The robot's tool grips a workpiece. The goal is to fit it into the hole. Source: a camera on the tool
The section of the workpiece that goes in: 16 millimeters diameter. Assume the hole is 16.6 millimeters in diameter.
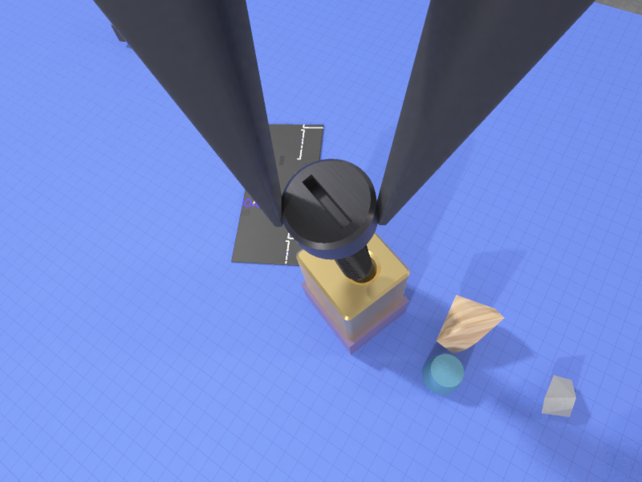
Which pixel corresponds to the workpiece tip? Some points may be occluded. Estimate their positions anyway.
(356, 265)

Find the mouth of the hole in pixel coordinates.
(361, 267)

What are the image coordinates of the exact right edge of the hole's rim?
(377, 266)

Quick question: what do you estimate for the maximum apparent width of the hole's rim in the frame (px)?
31

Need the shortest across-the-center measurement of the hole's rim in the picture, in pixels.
29

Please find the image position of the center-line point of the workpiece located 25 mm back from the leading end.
(350, 251)

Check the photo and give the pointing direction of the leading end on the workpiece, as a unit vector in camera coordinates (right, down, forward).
[0.19, 0.29, 0.94]

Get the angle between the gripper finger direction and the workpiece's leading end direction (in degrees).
11

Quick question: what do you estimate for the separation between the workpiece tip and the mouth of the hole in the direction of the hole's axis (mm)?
17.5

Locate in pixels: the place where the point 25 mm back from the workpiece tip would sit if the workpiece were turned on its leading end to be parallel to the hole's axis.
(355, 244)

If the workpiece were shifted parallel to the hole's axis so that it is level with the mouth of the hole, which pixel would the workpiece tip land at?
(357, 276)

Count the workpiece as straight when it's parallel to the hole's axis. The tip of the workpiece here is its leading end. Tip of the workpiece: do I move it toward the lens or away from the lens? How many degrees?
Toward the lens, 7°

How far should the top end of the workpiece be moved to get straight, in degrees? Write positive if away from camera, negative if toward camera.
+7°

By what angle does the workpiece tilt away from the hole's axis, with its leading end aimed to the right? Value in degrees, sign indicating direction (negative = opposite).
6

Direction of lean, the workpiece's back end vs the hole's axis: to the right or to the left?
Left

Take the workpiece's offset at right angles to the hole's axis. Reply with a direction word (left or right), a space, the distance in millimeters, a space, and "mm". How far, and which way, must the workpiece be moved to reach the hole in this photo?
right 2.7 mm

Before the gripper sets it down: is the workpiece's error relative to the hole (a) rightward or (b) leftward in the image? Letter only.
b

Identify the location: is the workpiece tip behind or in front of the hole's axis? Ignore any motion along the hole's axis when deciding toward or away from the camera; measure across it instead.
In front
